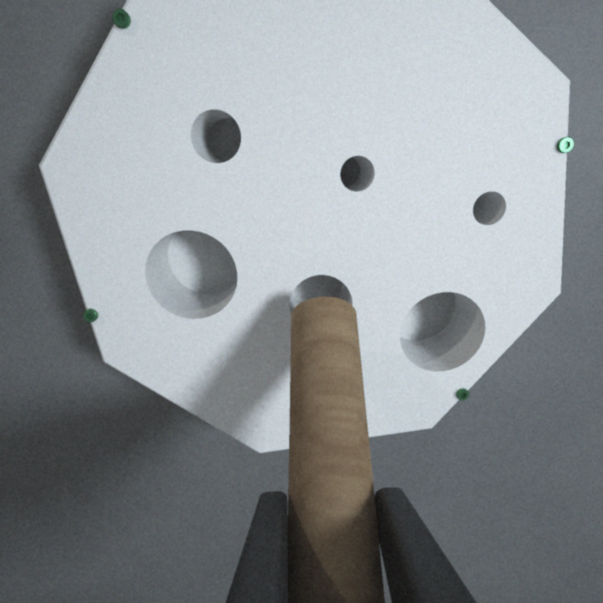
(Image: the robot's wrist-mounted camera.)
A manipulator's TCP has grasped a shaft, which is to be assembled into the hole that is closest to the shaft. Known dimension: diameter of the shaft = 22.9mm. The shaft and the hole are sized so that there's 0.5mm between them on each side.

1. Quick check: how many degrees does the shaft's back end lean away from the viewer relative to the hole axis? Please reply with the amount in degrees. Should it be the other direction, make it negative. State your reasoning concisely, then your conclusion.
If it were straight, the shaft would be seen about 21° from end-on
It's seen about 55° from end-on
Its back end leans 55 - 21 = 34° away from the viewer, so its tip points toward the viewer
Answer: 34
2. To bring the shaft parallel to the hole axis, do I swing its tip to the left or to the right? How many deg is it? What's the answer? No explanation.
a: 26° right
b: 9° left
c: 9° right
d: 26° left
b
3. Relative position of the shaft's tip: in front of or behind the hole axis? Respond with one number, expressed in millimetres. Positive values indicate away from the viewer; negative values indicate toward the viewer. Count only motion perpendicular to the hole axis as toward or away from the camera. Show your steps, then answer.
Tip at (323, 316), hole at (321, 305)
Gap along the axis ≈ 12.7 mm
Pushed straight in, it lands at (321, 305)
Its miss has a component of 0.3 px toward the viewer
Scale that way ≈ 2.51 px/mm
Offset = 0.3 / 2.51 = 0.1 mm
Answer: -0.1
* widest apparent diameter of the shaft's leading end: 66 px
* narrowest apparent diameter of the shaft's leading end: 38 px
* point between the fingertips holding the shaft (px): (331, 505)
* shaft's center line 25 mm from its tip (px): (326, 382)
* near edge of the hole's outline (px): (314, 275)
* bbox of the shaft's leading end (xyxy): [291, 296, 356, 334]
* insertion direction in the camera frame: [-0.03, -0.31, 0.95]
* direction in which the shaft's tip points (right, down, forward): [0.00, -0.79, 0.61]
